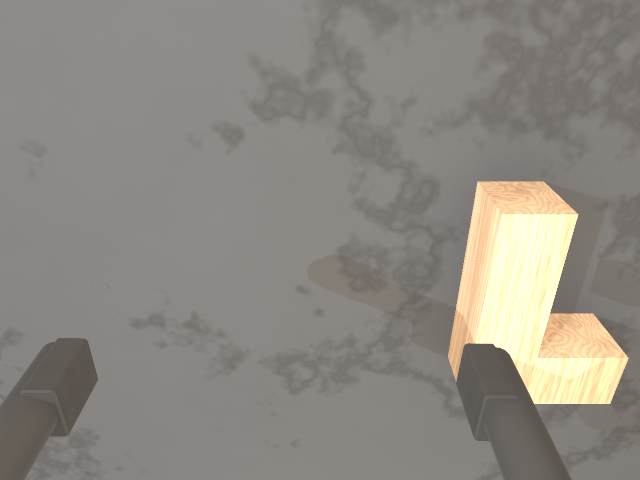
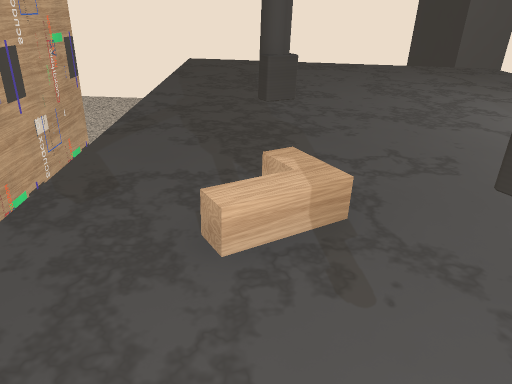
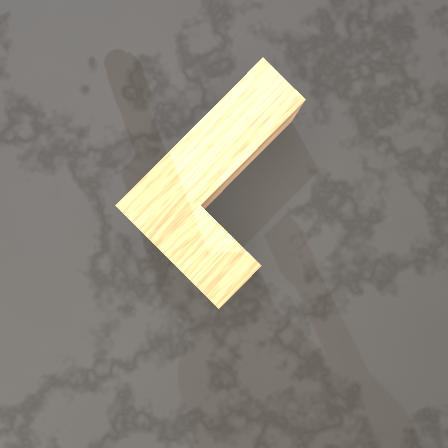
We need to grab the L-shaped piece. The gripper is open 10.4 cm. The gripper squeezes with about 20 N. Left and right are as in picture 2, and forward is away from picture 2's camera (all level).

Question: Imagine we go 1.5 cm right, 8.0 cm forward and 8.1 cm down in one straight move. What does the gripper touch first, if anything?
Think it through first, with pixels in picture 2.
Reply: Path of the gripper's tip: [363, 130] to [336, 219]
Height above the table: 10.0 cm to 2.0 cm
After 9.5 cm, a finger hits the L-shaped piece at [273, 175].
Answer: The L-shaped piece
